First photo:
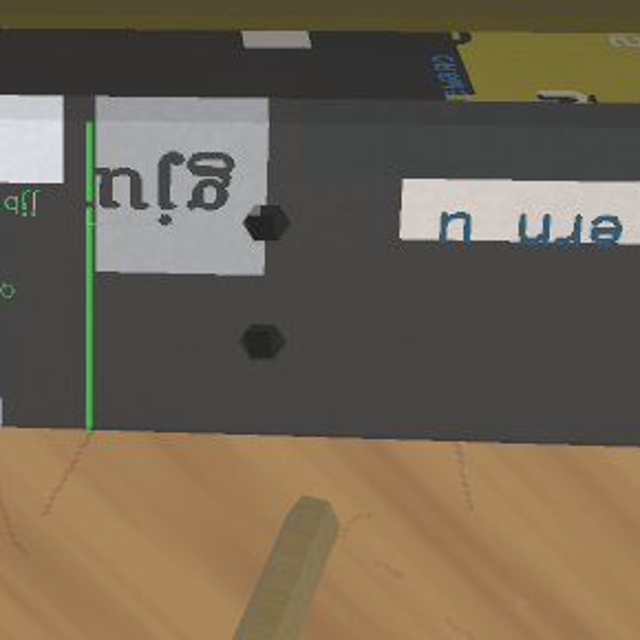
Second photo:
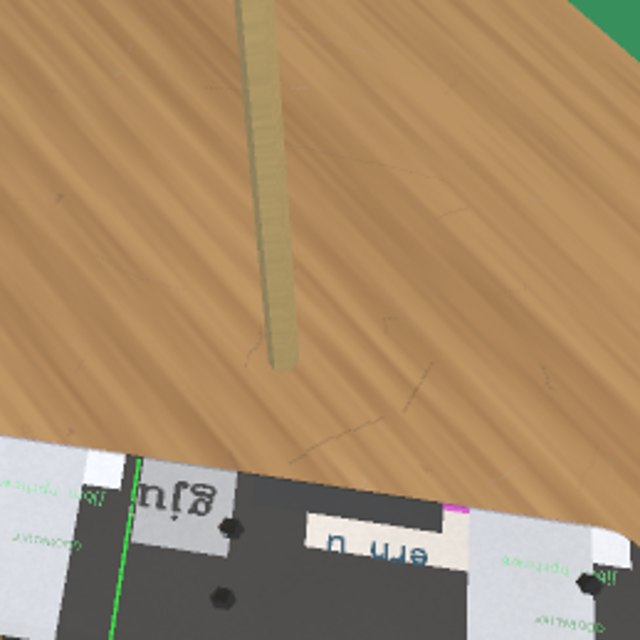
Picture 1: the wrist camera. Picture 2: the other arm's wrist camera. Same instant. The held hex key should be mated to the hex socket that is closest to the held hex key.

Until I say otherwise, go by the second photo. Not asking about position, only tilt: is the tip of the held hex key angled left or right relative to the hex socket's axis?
Right
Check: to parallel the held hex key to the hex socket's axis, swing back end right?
Yes
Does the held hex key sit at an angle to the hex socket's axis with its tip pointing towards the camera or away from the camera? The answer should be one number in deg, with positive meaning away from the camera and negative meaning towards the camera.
-9
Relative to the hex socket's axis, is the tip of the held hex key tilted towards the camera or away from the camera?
Towards
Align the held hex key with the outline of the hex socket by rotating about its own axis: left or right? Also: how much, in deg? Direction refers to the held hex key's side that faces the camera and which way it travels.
2° right
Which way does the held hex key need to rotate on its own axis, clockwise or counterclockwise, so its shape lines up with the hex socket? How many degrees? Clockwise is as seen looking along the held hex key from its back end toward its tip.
2° counterclockwise
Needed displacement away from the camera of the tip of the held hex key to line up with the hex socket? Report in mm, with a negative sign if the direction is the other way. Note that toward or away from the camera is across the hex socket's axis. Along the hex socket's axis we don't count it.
0.5
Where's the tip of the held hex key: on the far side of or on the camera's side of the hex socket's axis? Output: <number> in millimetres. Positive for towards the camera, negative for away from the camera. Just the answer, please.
0.5
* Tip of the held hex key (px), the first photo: (314, 518)
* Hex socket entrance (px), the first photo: (266, 224)
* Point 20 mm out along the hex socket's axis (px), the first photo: (292, 373)
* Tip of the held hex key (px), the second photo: (284, 363)
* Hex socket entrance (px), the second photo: (231, 527)
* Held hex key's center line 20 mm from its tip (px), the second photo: (269, 194)
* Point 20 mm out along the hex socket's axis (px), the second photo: (259, 441)
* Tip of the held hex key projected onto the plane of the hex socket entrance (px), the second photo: (229, 530)
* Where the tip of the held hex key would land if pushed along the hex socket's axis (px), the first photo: (263, 229)
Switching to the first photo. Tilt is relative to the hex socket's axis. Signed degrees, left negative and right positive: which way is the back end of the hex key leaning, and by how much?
-14°
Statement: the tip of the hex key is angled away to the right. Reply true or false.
true
